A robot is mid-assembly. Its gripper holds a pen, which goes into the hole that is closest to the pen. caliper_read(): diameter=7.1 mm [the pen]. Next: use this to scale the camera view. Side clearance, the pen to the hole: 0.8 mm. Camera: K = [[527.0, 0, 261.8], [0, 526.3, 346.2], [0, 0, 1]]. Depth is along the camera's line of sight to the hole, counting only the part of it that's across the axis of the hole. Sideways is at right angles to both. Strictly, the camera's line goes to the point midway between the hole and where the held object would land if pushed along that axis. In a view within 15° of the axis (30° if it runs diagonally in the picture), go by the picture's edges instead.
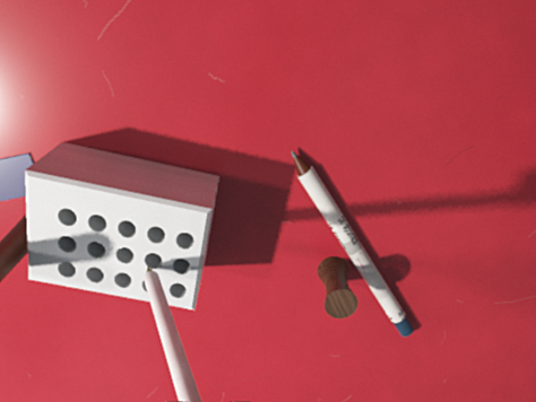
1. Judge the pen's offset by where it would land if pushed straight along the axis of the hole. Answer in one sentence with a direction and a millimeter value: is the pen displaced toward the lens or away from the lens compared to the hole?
It is displaced 4.1 mm away from the lens.
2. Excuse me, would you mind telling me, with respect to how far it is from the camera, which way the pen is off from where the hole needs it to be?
Too far from the camera
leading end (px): [148, 267]
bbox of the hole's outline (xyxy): [144, 253, 162, 269]
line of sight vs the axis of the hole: 27°
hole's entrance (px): [153, 261]
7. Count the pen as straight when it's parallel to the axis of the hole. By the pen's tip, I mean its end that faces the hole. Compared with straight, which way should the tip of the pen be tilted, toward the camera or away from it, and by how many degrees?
Toward the camera, 9°
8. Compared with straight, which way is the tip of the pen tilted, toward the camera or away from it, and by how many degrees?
Away from the camera, 9°
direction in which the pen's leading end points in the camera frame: [-0.30, -0.53, 0.80]
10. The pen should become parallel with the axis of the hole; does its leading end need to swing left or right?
right
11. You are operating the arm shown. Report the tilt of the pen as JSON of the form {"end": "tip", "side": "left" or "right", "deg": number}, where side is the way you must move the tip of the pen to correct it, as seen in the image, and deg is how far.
{"end": "tip", "side": "right", "deg": 15}
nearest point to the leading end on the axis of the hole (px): [153, 261]
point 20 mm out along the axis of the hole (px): [146, 279]
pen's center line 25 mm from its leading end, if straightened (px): [138, 291]
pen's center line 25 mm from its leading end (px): [155, 289]
